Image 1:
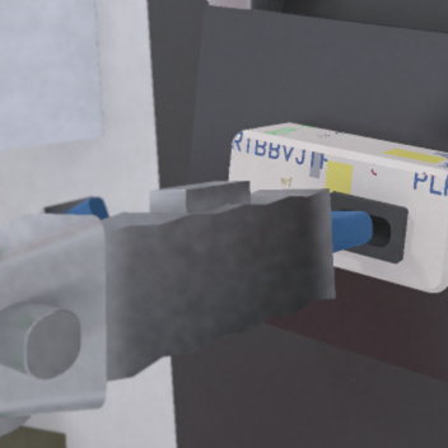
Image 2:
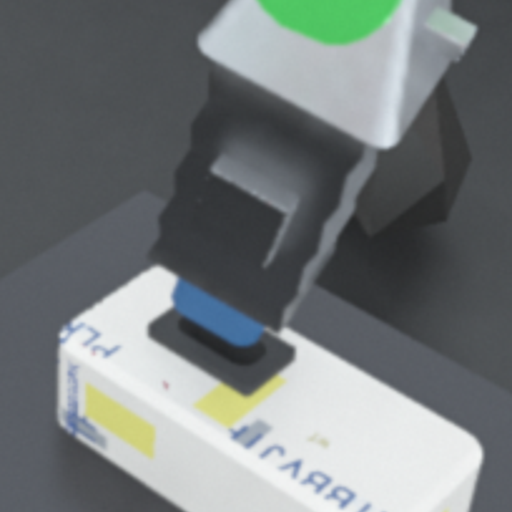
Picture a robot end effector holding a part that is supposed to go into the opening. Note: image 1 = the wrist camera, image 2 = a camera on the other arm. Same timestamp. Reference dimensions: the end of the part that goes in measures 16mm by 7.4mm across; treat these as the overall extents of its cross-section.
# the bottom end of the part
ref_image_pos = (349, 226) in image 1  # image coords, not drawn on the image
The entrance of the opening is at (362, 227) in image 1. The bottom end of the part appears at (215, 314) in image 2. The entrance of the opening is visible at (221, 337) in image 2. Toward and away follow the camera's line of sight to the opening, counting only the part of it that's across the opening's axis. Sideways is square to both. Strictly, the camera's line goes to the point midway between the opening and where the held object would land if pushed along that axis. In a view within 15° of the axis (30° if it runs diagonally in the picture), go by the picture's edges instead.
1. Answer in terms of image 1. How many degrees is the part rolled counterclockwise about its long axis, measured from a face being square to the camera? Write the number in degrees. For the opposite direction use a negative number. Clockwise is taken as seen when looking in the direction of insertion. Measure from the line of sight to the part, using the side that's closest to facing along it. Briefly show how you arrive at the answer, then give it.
Across its tip, its midline runs from (348, 211) to (350, 241)
Square to the camera, that would run from (346, 211) to (352, 241)
So it's rolled about 11° clockwise
So: -11

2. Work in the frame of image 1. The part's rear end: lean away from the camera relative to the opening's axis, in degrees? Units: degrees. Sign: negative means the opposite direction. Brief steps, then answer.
If it were straight, the part would be seen about 36° from end-on
It's seen about 48° from end-on
Its rear end leans 48 - 36 = 12° away from the camera, so its tip points towards the camera
So: +12

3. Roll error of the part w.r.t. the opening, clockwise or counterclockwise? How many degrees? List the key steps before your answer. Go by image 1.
Across its tip, its midline runs from (348, 211) to (350, 241)
Matched to the opening, that would run from (351, 211) to (347, 240)
So it's rolled about 14° counterclockwise
So: 14 degrees counterclockwise

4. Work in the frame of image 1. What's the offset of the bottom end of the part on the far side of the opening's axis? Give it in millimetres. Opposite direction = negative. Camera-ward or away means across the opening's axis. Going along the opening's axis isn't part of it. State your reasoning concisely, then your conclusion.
Image 1: tip at (349, 226), opening at (362, 227)
Image 2: tip at (215, 314), opening at (221, 337)
Let g be the gap along the axis, d the offset away from image 1's camera, and s the offset downward in image 1
s ≈ -1.8 mm
In image 1 it looks 2.5 mm out along the axis: 0.58 g + 0.82 d + 0.01 s = 2.5
In image 2 it looks 3.5 mm out along the axis: 0.76 g + 0.65 s = 3.5
Solving: g = 6.1 mm, d = -1.3 mm
So: -1.3

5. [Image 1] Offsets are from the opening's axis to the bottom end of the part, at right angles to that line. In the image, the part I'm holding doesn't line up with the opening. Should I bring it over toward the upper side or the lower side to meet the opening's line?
lower

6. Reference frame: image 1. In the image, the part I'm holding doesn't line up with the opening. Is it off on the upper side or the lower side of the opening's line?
upper

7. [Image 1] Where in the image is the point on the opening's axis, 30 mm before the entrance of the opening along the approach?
(281, 270)

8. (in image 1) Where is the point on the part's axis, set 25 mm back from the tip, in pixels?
(256, 250)

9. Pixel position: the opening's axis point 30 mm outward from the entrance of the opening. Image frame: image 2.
(237, 190)

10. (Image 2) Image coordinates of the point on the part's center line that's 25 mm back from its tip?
(258, 213)

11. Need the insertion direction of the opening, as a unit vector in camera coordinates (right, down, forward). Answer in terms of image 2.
[-0.06, 0.79, 0.61]

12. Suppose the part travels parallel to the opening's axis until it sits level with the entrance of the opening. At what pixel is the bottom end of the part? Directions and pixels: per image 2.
(213, 343)

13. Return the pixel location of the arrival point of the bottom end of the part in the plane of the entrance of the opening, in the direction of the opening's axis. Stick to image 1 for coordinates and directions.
(363, 219)

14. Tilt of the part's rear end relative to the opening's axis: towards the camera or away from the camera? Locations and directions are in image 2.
towards
